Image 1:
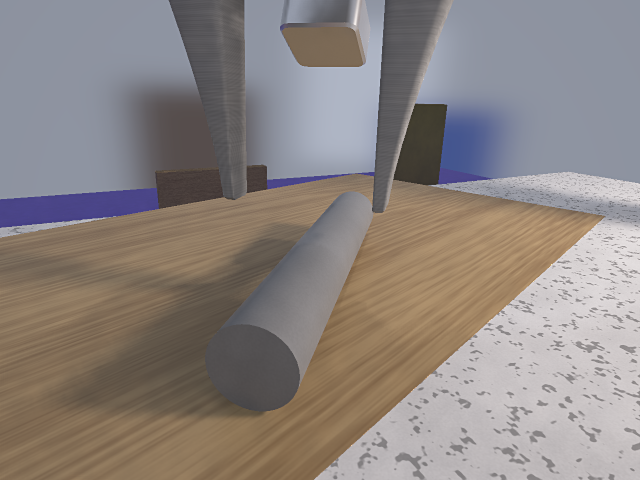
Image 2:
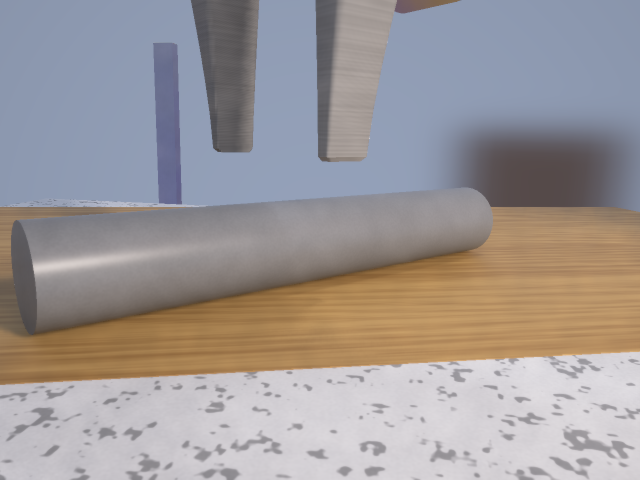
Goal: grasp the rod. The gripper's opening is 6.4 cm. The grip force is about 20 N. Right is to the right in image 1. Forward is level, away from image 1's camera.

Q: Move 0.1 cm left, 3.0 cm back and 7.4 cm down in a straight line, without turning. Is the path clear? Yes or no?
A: No
